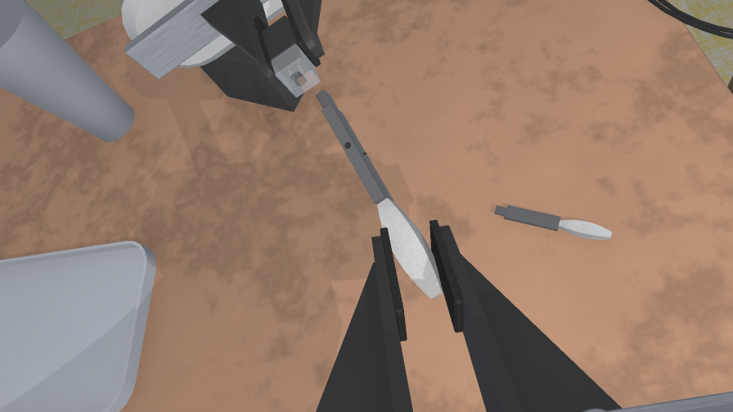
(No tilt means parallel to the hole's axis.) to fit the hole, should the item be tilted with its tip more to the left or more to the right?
right

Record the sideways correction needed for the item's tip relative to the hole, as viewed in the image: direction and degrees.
Right, 8°

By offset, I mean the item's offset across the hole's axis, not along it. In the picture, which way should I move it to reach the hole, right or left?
left

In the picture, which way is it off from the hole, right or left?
right

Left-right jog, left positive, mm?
5.0 mm

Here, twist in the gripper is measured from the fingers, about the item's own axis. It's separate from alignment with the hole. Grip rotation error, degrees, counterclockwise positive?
+22°

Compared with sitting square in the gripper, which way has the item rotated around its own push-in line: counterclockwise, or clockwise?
It has rotated counterclockwise, by 22 degrees.

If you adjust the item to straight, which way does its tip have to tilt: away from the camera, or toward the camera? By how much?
Away from the camera, 17 degrees

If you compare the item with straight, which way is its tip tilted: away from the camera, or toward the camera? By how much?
Toward the camera, 17 degrees

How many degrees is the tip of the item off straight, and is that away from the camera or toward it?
17°, toward the camera

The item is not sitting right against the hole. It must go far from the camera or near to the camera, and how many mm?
Far from the camera, by 1.6 mm.
